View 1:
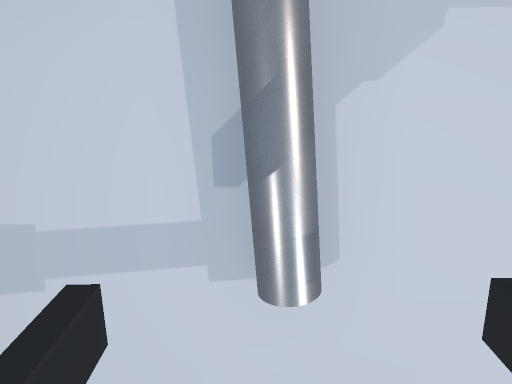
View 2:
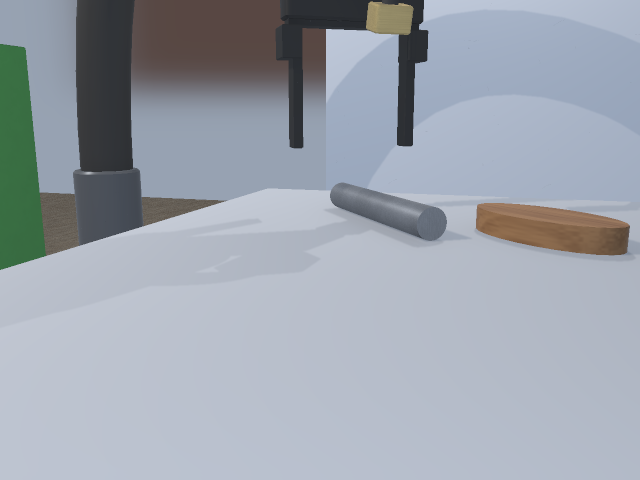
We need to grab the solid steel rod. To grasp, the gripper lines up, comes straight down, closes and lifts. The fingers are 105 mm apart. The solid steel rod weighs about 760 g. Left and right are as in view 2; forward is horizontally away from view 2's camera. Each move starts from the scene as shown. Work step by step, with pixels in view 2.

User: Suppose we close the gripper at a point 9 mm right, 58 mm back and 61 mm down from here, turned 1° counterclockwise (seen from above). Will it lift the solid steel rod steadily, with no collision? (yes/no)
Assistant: Open fingertips: (309, 219) and (416, 214)
Their height above the table: 3 mm
Way in: clear.
The fingers overlap it by 23 mm from their tips.
Width at the pads: 26 mm
Once gripped, the pads press on it head-on.
Weight: about 760 g
Center of mass: (380, 207), 10 mm horizontally from the middle of where it's gripped
The pads can hold that.
Answer: yes

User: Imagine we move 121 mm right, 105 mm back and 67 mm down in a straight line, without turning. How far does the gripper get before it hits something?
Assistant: Path of the gripper's tip: (351, 147) to (501, 233)
Height above the table: 64 mm to -3 mm
After 102 mm, a finger hits the solid steel rod at (374, 195).
Answer: About 102 mm
